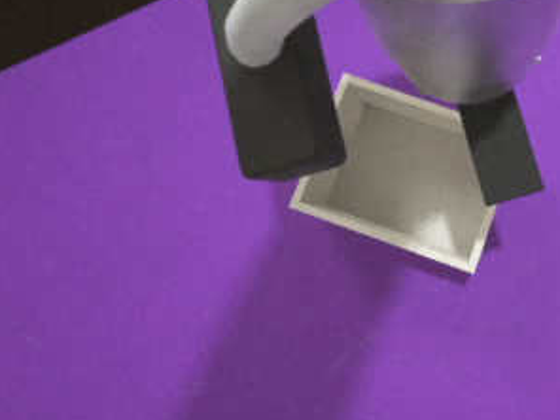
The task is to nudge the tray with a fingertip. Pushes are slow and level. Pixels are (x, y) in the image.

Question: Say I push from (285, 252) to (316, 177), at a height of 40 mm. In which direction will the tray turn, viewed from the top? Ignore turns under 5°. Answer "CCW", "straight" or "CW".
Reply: CW
